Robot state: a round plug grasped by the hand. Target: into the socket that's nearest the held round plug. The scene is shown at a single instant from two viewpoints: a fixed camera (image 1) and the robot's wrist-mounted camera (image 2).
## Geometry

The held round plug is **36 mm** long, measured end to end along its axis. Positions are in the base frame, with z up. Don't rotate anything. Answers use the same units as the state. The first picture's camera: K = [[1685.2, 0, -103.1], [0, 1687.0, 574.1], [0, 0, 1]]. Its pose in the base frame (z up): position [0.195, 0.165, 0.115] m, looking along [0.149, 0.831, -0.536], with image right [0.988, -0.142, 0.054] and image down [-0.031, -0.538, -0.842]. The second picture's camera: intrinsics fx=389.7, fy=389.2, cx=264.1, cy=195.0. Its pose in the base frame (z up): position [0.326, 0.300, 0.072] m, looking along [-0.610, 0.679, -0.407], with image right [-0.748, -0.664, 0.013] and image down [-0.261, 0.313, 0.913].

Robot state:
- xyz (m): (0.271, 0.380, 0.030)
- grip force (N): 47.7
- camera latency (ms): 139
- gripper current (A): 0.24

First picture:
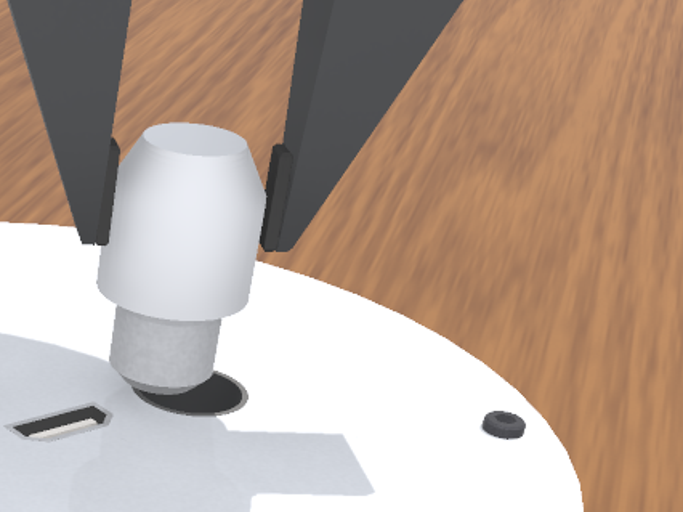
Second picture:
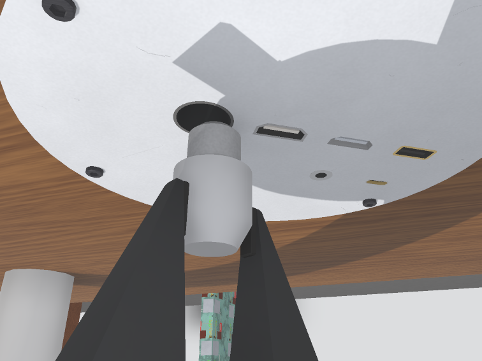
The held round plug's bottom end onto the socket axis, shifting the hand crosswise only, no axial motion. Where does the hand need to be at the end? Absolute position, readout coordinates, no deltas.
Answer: (0.276, 0.379, 0.030)
